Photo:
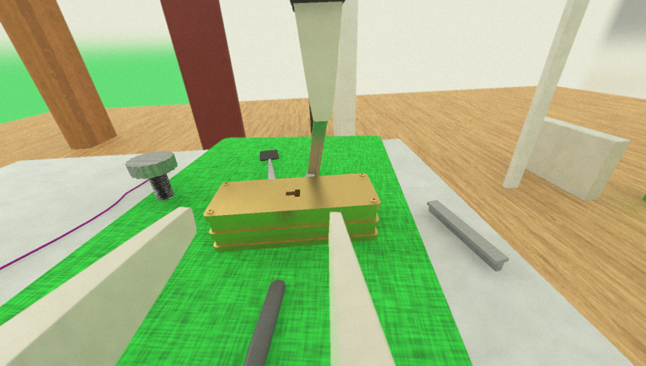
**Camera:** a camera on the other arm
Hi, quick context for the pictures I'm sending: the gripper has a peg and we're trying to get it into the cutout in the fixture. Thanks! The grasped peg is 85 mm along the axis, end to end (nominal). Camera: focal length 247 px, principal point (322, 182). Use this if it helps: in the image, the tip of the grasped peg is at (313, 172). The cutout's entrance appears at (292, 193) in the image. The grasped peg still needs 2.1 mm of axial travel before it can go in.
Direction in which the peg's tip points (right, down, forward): [-0.14, 0.78, 0.61]
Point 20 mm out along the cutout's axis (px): (290, 173)
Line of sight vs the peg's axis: 54°
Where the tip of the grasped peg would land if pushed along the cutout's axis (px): (313, 174)
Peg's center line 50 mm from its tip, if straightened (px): (309, 125)
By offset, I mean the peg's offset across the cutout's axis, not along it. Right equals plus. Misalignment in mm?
21.3 mm
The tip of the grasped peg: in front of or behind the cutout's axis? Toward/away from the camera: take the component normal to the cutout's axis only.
Behind
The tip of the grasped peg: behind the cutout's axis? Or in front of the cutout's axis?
Behind
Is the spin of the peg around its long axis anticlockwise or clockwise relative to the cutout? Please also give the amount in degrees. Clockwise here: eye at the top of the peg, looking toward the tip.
Can't tell exactly from this view: somewhere between 20° clockwise and 17° anticlockwise. A closer look or another angle would help.
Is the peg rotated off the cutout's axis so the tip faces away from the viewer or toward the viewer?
Away
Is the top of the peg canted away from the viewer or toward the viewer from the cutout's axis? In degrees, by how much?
Toward, 11°
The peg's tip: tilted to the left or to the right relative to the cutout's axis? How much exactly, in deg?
Left, 9°
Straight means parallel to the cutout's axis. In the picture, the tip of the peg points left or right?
left
